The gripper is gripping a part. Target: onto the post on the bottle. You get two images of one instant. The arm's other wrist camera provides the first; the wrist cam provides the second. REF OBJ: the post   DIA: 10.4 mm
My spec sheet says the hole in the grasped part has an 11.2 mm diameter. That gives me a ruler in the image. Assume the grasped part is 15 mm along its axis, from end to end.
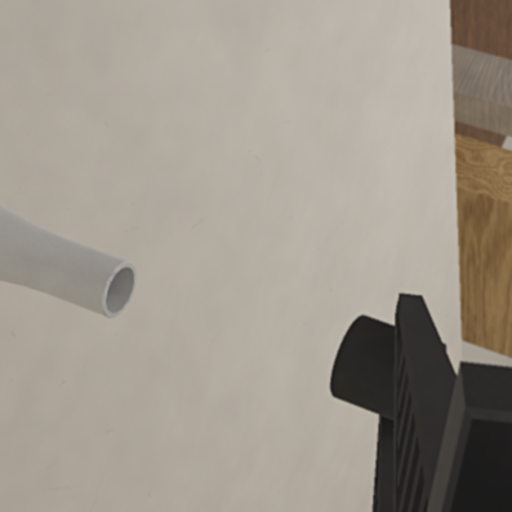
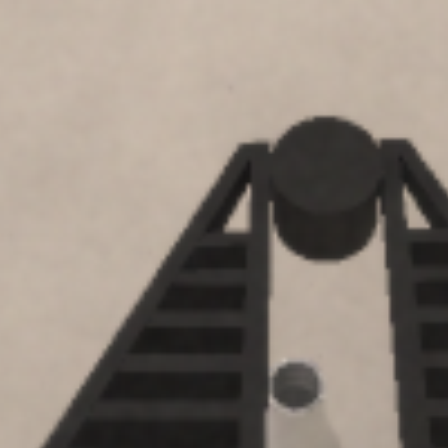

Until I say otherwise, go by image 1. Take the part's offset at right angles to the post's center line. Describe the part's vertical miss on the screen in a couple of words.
Too far up
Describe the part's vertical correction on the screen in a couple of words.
Move it down
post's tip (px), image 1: (120, 290)
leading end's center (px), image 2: (325, 216)
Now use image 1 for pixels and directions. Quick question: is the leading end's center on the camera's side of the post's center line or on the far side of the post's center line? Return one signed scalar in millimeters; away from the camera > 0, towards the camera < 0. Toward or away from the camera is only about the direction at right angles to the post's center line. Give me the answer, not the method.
12
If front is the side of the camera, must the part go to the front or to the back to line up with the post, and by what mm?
To the front, 12 mm.
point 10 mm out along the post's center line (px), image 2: (294, 364)
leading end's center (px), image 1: (348, 355)
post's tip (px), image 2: (295, 385)
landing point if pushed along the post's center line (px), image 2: (324, 322)
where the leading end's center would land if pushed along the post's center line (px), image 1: (156, 284)
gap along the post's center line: 39 mm
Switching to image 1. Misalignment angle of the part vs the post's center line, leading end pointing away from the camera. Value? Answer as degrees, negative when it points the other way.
0
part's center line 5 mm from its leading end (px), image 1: (374, 365)
